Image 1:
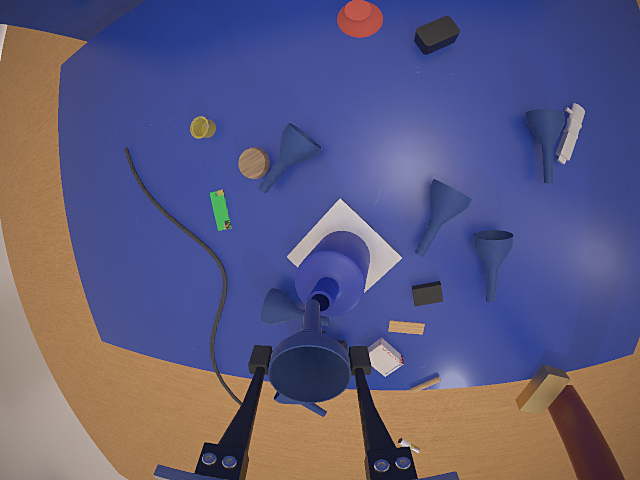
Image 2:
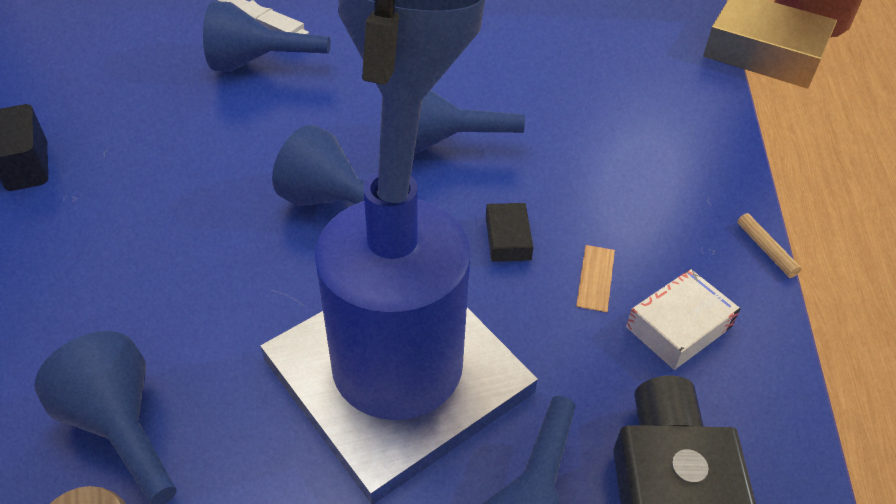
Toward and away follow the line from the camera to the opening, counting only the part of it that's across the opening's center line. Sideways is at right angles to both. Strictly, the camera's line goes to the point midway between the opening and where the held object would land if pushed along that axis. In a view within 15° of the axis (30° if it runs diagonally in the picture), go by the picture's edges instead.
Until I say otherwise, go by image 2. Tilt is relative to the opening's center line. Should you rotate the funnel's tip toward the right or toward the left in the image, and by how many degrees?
Toward the right, 7°

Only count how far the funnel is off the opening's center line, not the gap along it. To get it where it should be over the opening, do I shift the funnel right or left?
left

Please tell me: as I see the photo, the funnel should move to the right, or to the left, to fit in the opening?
To the left

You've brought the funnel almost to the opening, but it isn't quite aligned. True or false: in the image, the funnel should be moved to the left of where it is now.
True

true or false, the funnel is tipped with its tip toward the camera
true

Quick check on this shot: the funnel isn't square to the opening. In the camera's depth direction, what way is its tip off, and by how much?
Toward the camera, 12°

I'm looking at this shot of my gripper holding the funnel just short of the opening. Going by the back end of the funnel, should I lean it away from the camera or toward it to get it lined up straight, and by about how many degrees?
Toward the camera, 12°

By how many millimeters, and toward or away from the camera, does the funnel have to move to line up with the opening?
6 mm away from the camera.
